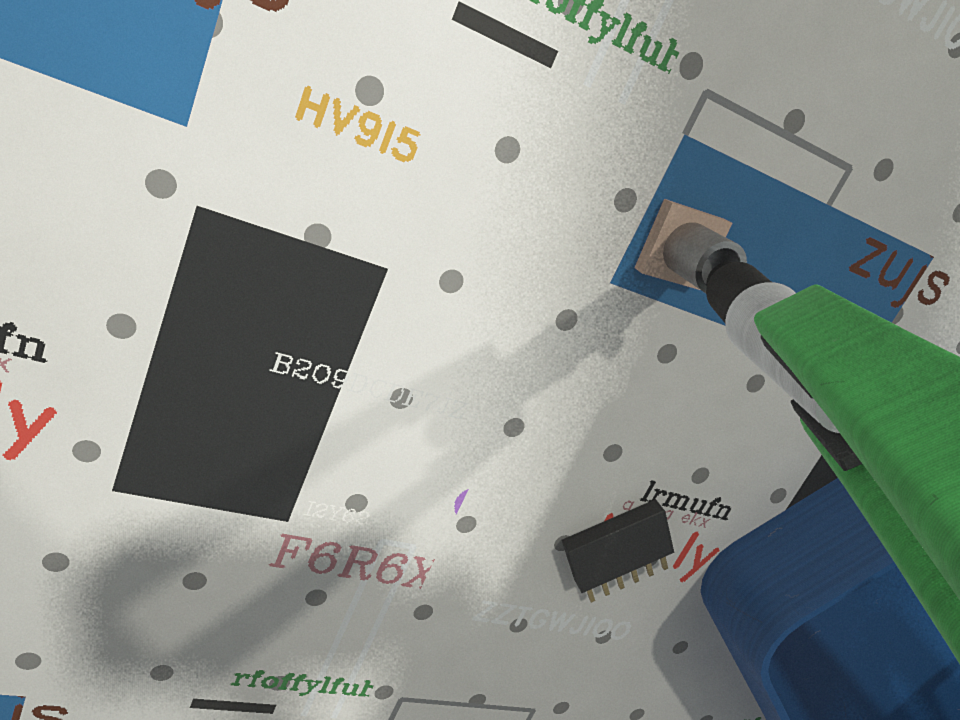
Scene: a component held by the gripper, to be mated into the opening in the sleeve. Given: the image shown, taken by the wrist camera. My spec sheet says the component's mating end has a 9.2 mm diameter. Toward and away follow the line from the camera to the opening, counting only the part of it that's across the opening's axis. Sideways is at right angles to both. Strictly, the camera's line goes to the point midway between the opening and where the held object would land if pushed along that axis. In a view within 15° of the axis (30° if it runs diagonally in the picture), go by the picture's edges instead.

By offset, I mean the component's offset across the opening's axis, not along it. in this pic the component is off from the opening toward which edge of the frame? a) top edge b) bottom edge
b
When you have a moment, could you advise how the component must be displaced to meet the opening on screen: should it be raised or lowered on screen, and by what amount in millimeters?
Raised, 1.7 mm
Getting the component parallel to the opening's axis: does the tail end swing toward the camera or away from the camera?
Away
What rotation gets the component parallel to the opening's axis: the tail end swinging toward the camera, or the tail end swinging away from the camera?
Away
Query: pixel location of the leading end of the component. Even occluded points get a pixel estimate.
(726, 280)
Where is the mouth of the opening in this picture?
(721, 268)
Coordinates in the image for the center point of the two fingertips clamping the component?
(809, 358)
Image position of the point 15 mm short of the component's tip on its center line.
(746, 301)
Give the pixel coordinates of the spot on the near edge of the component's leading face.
(711, 270)
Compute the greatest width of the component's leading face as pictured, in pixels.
40 px
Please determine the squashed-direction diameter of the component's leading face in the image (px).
35 px
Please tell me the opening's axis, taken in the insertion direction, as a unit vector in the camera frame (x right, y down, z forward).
[-0.26, -0.43, 0.86]
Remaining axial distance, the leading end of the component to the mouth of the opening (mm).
3.1 mm
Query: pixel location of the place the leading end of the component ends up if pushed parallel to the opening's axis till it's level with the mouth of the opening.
(718, 276)
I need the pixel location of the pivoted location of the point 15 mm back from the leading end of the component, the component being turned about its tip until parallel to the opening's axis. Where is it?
(765, 304)
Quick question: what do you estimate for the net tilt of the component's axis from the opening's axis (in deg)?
16.9°
